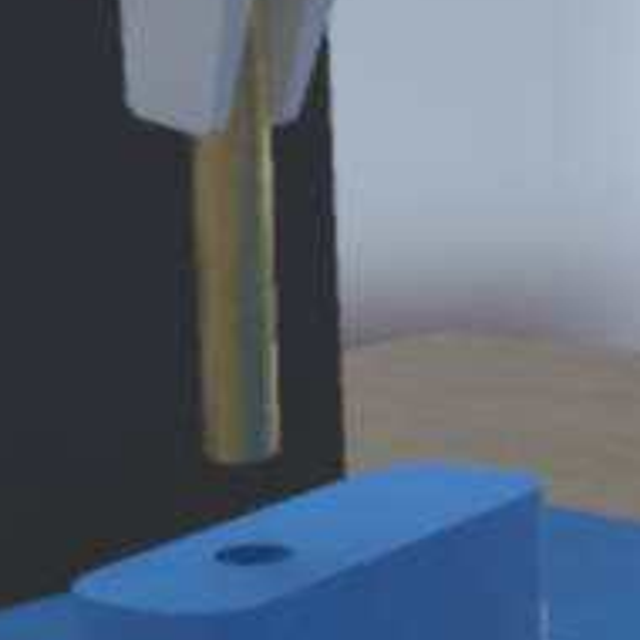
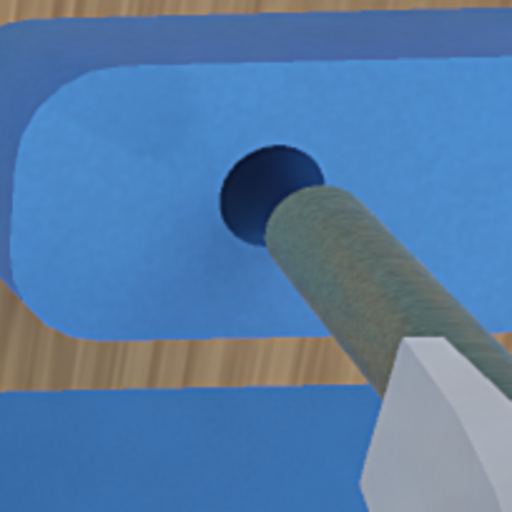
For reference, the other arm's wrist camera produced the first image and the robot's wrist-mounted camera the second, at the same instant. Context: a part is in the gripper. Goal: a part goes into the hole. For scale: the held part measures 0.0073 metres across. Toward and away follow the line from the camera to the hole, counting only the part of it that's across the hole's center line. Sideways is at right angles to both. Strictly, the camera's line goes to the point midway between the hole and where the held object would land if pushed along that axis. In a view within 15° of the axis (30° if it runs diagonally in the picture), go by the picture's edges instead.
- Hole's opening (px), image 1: [253, 554]
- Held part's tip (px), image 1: [241, 450]
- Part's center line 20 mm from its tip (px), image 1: [234, 251]
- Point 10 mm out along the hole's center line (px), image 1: [248, 457]
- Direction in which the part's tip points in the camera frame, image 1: [0.07, 0.89, 0.45]
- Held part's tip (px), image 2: [317, 231]
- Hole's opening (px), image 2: [272, 196]
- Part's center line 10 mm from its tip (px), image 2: [362, 283]
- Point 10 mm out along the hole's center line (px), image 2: [326, 228]
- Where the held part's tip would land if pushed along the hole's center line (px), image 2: [258, 196]
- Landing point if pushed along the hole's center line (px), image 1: [247, 556]

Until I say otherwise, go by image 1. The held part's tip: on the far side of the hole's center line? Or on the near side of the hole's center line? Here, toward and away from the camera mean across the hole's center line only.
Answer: Near side

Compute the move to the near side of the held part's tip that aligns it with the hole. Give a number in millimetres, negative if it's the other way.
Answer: -0.8

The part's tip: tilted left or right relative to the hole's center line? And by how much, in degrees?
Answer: 1.0° left

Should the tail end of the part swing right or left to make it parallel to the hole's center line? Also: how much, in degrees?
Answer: 1.0° left

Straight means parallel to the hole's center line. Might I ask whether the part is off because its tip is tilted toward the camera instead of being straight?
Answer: No

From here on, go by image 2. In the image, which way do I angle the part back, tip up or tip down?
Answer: Tip down

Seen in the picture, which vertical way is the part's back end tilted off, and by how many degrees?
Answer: Down, 8.0°
